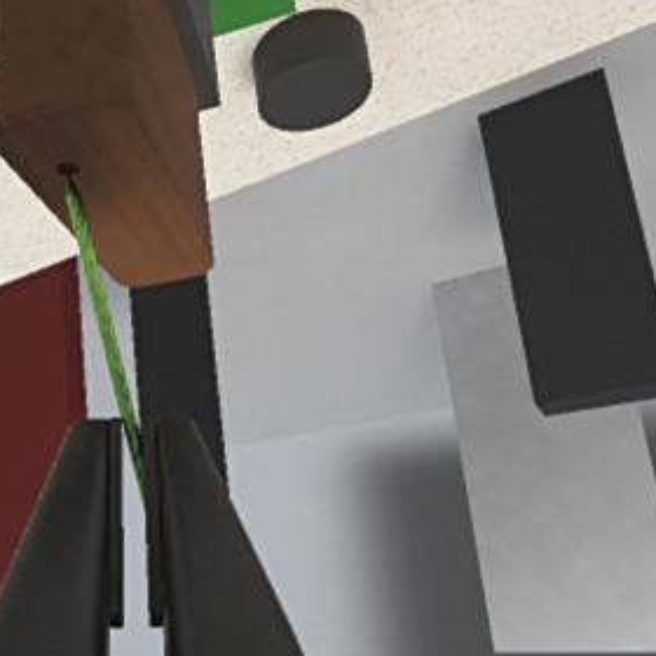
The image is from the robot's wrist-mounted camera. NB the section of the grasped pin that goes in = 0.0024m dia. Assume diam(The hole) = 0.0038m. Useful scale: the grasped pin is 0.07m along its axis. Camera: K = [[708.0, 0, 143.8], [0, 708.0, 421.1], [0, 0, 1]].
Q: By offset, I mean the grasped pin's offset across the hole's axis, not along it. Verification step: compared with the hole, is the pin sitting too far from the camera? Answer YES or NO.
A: YES

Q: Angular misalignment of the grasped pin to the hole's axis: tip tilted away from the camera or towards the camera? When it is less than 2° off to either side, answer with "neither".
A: Towards

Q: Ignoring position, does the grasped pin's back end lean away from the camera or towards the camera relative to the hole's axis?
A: Away

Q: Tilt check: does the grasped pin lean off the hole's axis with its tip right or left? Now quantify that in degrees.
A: 10° left

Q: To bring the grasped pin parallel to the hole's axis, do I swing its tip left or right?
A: Right

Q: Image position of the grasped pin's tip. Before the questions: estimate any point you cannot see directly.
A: [68, 175]

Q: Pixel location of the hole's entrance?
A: [67, 169]

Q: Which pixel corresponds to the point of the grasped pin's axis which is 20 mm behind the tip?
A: [97, 294]

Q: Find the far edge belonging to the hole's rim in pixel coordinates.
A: [67, 175]

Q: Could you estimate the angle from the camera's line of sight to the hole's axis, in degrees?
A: 58

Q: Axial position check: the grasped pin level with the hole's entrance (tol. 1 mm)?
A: Yes

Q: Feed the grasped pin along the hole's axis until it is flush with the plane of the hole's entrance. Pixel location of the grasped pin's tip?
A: [68, 173]
